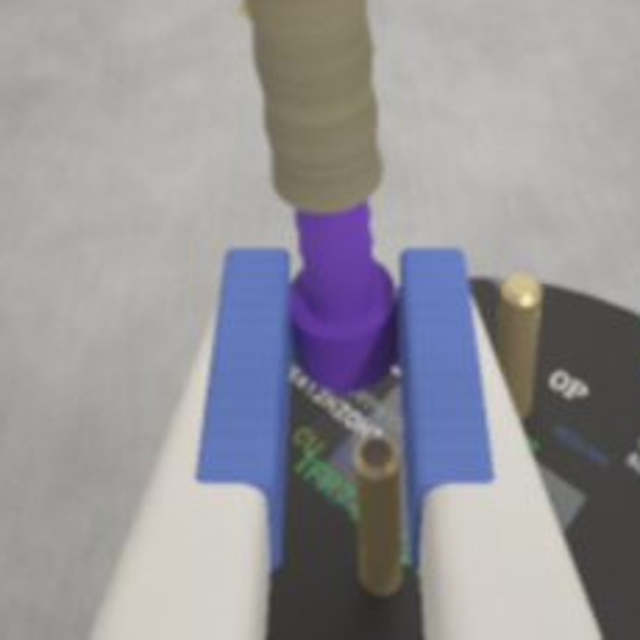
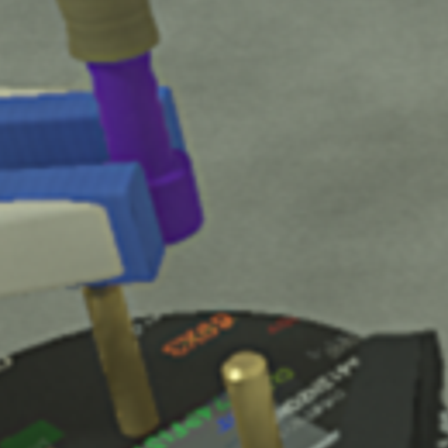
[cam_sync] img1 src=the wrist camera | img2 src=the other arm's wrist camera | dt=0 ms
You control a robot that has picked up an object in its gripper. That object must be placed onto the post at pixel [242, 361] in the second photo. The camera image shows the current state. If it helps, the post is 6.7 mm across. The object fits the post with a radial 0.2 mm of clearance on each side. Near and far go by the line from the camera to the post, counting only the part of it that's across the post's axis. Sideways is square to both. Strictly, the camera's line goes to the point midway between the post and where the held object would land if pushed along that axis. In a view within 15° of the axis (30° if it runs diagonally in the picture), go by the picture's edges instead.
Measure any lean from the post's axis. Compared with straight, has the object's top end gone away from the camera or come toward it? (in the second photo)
Away
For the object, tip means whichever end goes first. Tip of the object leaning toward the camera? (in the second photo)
Yes
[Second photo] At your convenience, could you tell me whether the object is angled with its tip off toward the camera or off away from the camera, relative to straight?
Toward
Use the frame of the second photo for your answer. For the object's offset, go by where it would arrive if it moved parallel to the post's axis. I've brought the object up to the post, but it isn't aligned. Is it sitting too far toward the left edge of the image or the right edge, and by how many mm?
The left edge, 8.1 mm
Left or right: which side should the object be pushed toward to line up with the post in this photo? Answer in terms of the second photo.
right
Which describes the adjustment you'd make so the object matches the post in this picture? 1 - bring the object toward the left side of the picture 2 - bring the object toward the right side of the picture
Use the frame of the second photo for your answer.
2
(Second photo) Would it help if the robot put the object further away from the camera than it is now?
No
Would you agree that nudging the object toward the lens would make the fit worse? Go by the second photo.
No
